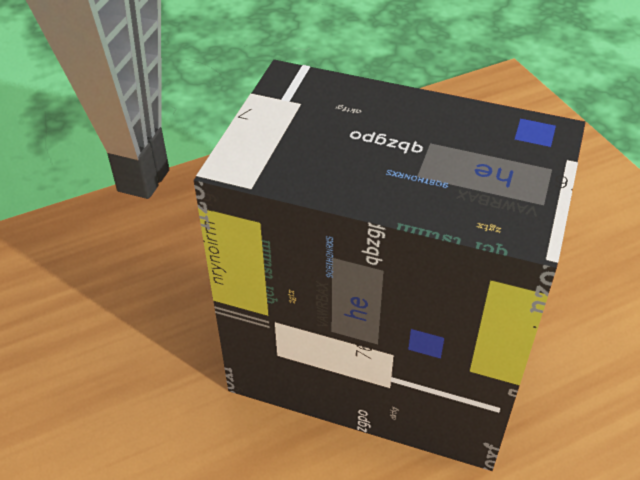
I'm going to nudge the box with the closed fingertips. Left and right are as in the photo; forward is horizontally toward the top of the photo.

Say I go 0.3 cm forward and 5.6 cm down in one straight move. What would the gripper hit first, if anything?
Nothing
